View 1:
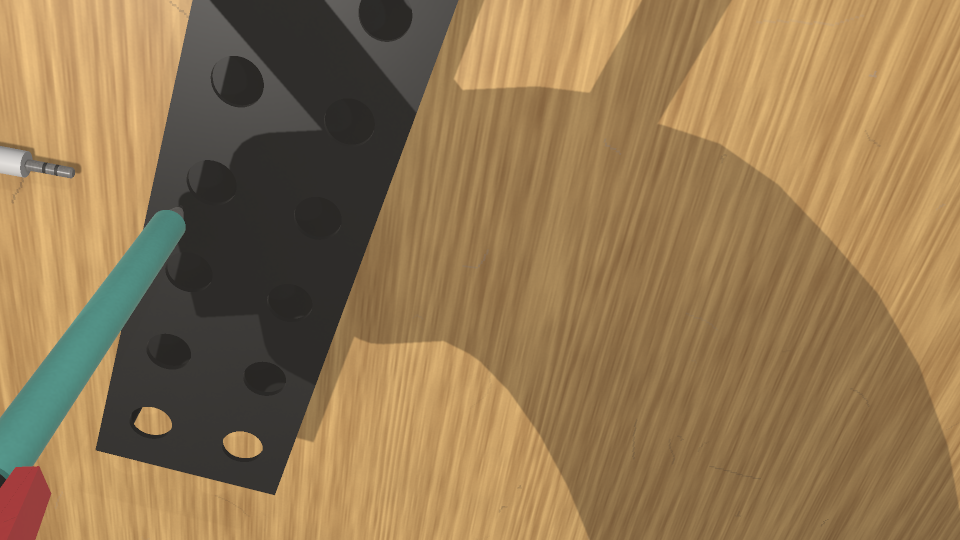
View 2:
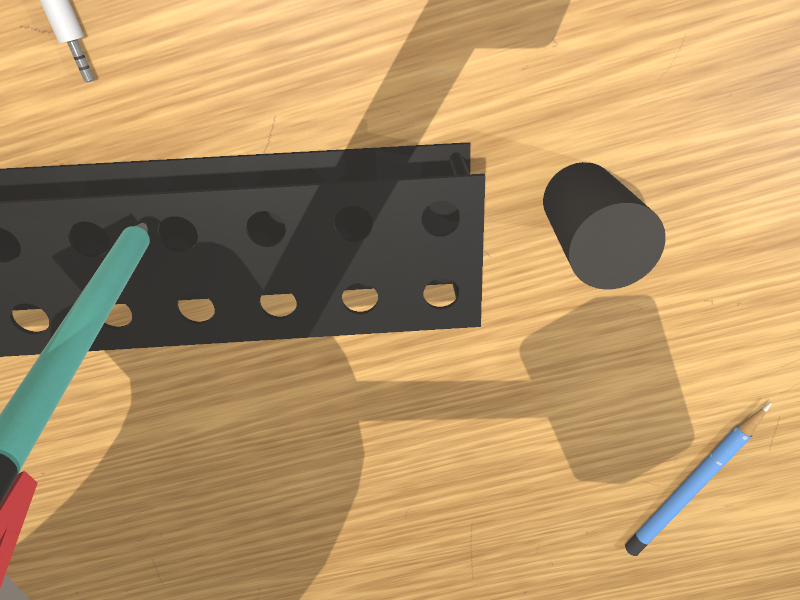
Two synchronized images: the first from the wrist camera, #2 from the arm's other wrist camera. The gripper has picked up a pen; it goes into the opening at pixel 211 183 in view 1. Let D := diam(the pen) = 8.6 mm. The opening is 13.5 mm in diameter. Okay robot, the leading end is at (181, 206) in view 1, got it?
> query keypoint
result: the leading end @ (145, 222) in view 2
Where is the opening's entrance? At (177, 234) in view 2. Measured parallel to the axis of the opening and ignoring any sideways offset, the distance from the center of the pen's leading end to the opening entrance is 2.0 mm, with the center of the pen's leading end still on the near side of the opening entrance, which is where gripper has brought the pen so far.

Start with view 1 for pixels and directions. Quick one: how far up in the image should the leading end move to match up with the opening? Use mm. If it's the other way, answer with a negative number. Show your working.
Leading end at (181, 206), opening at (211, 183)
Gap along the axis ≈ 2.0 mm
Pushed straight in, it lands at (183, 203)
Its miss has a component of 20.6 px down in the image
Scale that way ≈ 3.39 px/mm
Offset = 20.6 / 3.39 = 6.1 mm
=> 6.1
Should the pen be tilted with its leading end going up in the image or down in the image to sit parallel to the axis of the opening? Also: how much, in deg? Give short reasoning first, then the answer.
Leading end at (181, 206)
50 mm back along its center line: (118, 295)
If it were straight, that would be at (116, 299)
The difference has a component of 3.5 px up in the image
At about 4.0 px/mm, that's 3.5 / 4.0 = 0.9 mm
Its tail end leans asin(0.9 / 50) = 1° that way, so its leading end points down in the image
=> up, 1°
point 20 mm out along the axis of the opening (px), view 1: (191, 213)
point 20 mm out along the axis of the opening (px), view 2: (162, 261)
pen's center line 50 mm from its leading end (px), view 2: (97, 301)
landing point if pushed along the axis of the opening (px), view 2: (147, 220)
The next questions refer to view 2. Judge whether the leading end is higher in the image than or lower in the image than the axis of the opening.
higher
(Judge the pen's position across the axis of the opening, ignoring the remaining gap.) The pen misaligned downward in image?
No
